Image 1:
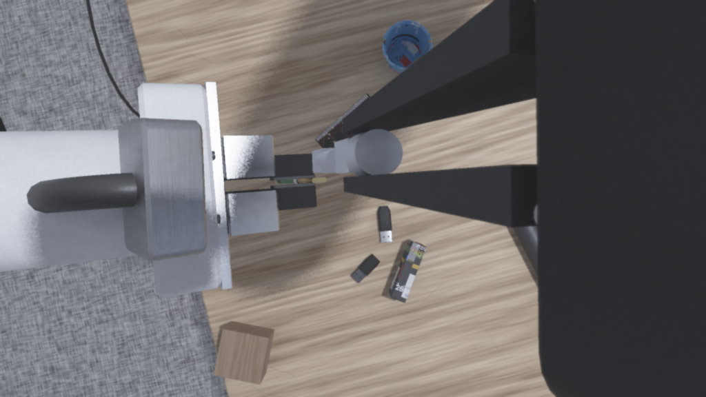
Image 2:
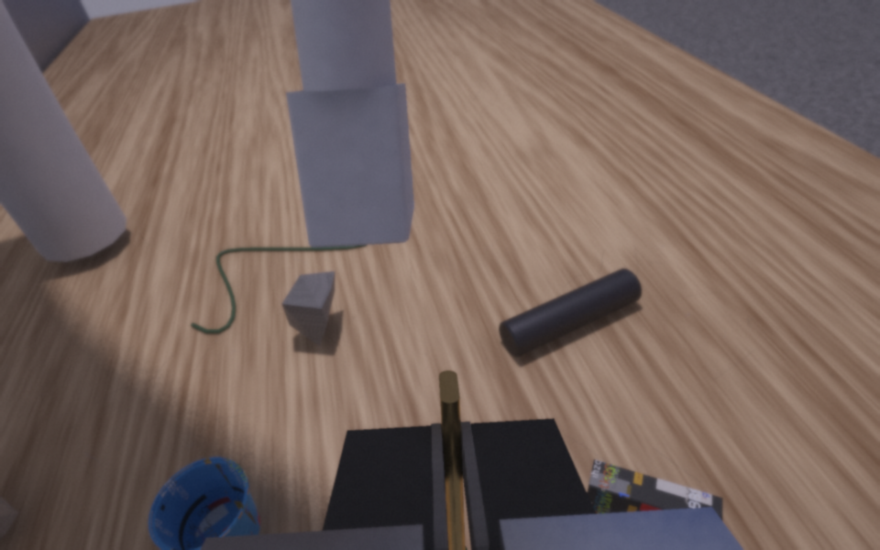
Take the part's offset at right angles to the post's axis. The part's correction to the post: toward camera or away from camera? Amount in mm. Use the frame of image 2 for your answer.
Away from camera, 1.3 mm.
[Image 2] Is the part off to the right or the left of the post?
It's off to the left.
